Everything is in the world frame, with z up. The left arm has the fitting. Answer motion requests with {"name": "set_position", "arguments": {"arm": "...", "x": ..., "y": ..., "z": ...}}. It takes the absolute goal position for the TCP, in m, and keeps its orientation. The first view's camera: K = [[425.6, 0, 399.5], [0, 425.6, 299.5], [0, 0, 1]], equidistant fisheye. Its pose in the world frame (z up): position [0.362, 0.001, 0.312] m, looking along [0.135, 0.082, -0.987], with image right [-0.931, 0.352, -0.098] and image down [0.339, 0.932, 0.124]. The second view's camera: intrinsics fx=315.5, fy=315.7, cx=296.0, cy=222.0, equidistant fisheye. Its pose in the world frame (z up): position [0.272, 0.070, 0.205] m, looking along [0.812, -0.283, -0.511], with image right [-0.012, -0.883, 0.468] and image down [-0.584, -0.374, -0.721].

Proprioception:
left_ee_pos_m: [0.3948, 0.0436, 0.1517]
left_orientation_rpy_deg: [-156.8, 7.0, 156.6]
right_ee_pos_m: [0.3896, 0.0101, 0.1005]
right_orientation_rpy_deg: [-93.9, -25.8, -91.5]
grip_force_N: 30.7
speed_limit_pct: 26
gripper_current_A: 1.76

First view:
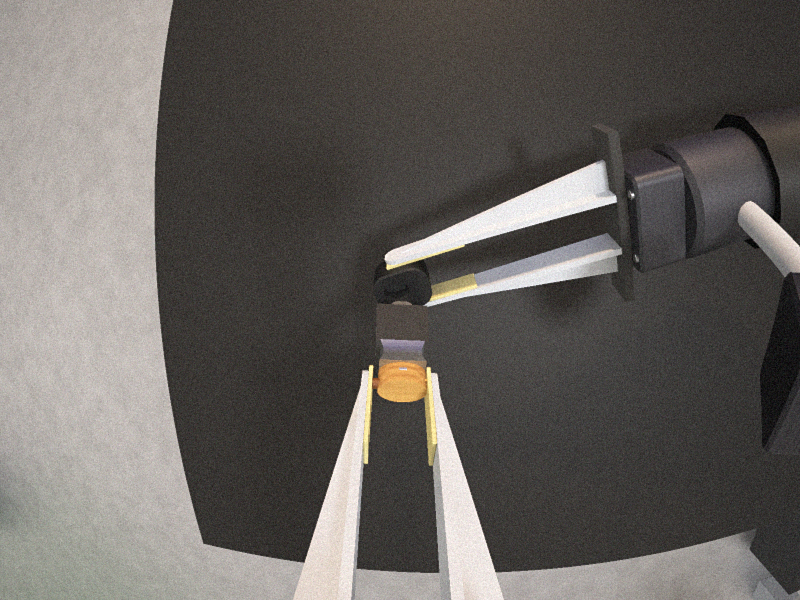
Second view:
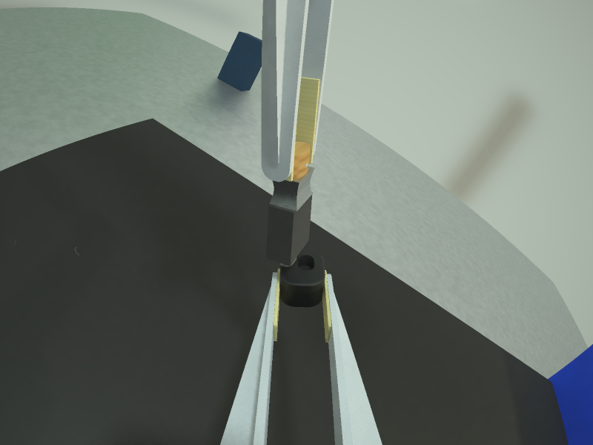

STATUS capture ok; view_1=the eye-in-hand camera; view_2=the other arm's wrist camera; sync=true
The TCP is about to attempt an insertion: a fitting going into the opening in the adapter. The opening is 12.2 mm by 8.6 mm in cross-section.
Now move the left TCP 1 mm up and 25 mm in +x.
{"name": "set_position", "arguments": {"arm": "left", "x": 0.4198, "y": 0.0436, "z": 0.1527}}

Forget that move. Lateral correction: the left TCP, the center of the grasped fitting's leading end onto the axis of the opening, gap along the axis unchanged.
{"name": "set_position", "arguments": {"arm": "left", "x": 0.3937, "y": 0.0352, "z": 0.1558}}
